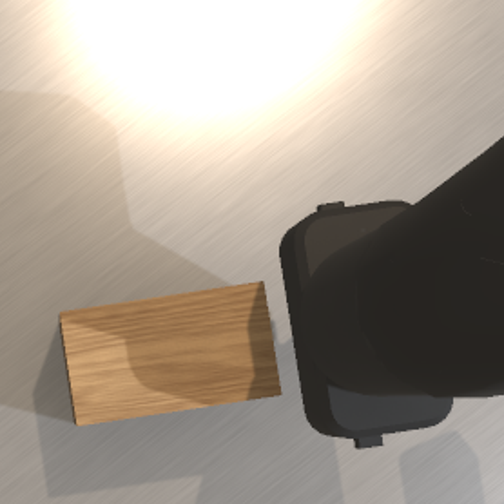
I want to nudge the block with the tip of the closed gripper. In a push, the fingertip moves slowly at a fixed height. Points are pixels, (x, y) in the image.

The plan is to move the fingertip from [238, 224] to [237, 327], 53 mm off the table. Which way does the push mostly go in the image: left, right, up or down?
down

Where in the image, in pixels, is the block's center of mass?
[163, 356]

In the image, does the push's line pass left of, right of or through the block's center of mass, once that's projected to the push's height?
Right of it

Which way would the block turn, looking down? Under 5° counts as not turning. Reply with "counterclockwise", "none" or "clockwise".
clockwise
